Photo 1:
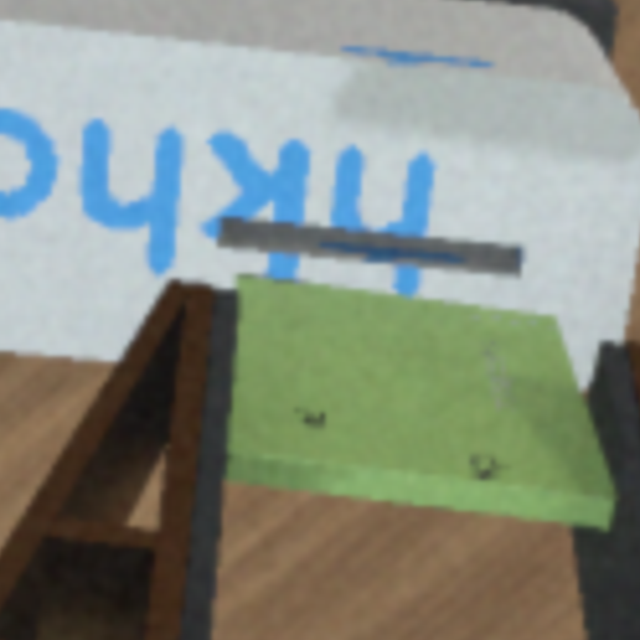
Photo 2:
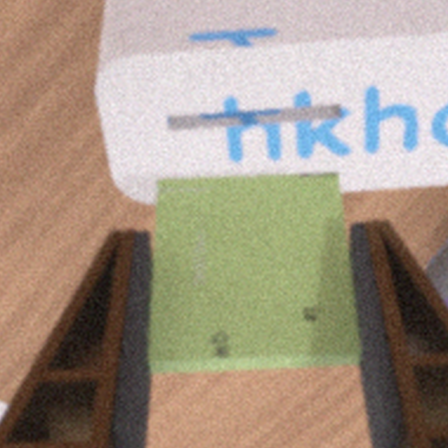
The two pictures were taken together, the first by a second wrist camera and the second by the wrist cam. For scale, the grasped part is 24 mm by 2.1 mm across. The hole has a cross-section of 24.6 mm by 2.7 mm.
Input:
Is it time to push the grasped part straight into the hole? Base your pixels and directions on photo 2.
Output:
No. Twist the grasped part 2° counterclockwise, as seen from its back end. Shift the grasped part 1.2 mm right. Then guide it straight in.
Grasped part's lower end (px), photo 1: (395, 306)
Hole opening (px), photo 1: (371, 247)
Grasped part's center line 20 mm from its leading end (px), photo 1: (410, 412)
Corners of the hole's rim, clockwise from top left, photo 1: (219, 215), (525, 246), (520, 277), (216, 247)
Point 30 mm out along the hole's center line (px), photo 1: (389, 391)
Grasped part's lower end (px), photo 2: (248, 180)
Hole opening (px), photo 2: (254, 117)
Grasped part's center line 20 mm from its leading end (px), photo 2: (252, 288)
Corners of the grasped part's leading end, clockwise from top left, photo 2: (157, 177), (338, 171), (338, 183), (158, 189)
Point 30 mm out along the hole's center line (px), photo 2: (261, 267)
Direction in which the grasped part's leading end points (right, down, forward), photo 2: [-0.05, -0.70, 0.71]
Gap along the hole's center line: 13.4 mm
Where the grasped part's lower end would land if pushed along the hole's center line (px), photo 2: (246, 118)
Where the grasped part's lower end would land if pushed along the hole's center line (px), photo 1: (386, 248)
